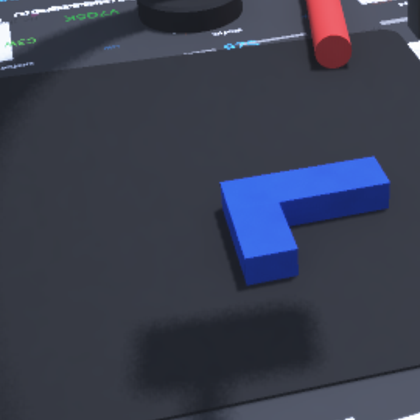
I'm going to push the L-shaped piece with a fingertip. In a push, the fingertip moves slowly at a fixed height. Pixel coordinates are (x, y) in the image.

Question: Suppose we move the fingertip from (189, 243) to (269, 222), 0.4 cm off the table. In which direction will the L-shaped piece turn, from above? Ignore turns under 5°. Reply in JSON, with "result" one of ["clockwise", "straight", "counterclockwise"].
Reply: {"result": "straight"}
